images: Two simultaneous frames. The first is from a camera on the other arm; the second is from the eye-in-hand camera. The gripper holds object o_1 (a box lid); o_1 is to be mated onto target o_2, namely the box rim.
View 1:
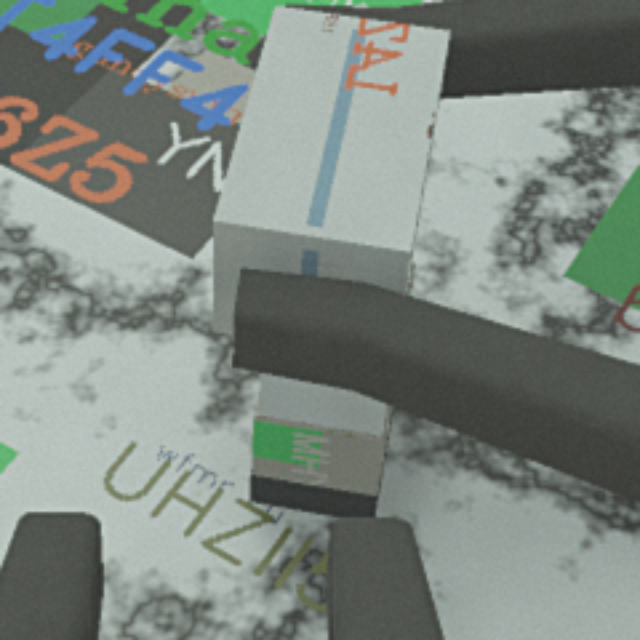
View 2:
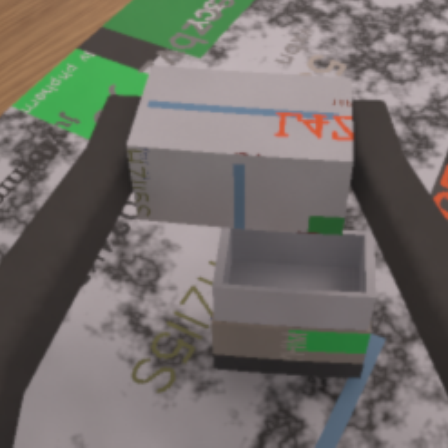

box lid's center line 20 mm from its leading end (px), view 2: [244, 123]

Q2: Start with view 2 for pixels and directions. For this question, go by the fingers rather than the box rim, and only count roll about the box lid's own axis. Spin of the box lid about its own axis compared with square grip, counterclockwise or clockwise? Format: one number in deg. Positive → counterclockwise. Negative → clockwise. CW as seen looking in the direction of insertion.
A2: -4
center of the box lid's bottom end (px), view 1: [328, 234]

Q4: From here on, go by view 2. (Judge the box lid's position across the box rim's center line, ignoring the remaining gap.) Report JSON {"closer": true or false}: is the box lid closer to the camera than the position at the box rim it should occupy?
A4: {"closer": false}

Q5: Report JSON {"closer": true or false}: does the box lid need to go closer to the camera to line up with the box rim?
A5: {"closer": true}
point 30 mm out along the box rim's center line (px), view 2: [302, 179]
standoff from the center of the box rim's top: 24.4 mm
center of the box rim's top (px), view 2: [296, 259]

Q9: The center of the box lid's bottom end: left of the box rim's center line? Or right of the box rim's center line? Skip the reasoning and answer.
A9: left

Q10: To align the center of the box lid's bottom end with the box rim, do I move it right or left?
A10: right

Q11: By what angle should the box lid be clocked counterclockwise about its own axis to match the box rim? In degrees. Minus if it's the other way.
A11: 0

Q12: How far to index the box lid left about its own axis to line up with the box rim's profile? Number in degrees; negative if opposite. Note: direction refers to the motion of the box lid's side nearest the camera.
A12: 0
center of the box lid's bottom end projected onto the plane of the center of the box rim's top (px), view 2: [244, 249]
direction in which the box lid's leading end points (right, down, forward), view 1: [-0.02, 0.63, 0.78]
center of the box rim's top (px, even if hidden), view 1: [344, 277]
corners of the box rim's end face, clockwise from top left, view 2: [222, 222], [374, 231], [376, 297], [212, 286]
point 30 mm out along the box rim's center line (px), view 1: [357, 150]
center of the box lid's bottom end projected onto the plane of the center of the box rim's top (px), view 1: [319, 334]
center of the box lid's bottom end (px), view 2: [244, 186]
